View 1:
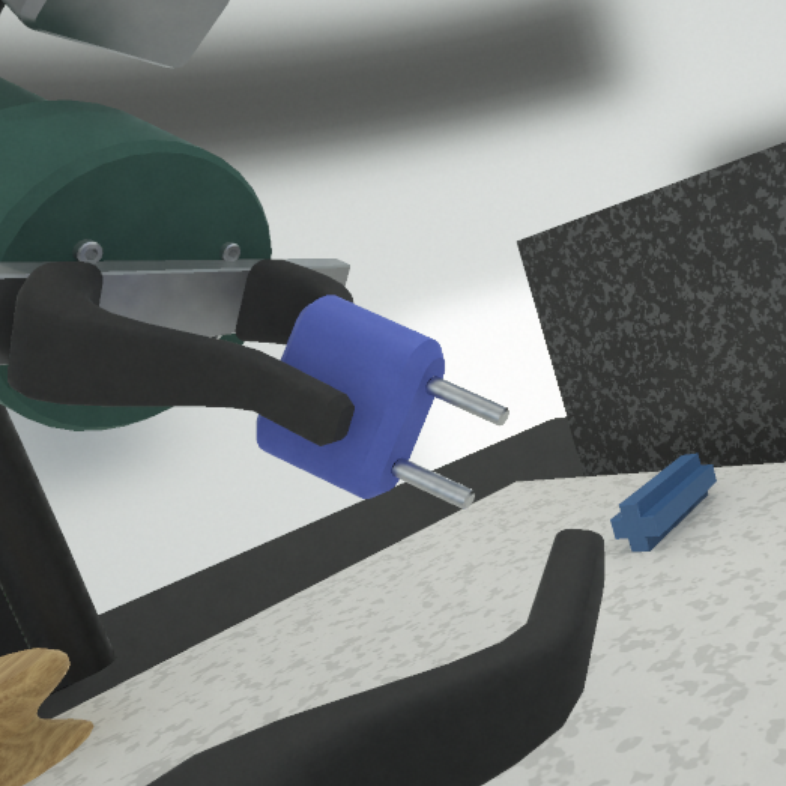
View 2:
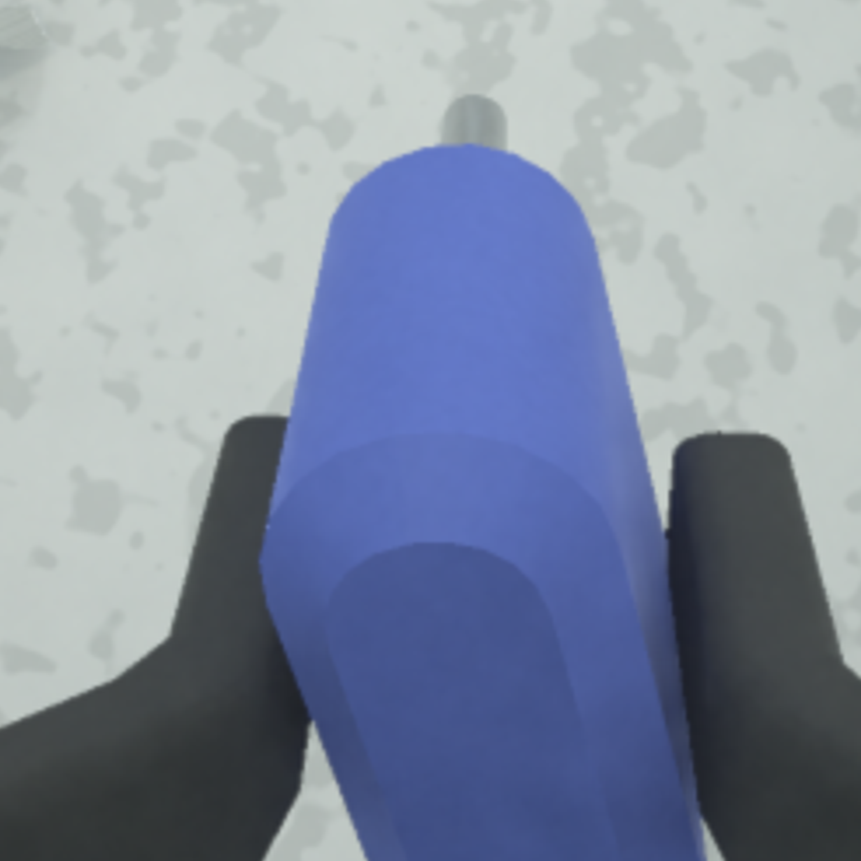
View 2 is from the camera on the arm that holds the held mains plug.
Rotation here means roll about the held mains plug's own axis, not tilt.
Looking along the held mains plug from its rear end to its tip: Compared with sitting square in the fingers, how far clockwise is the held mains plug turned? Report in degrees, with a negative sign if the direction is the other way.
-15
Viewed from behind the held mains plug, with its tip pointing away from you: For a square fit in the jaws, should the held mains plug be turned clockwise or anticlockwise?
clockwise
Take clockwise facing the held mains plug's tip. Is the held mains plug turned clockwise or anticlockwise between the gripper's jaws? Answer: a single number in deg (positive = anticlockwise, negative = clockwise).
-15
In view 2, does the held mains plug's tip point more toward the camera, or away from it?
away
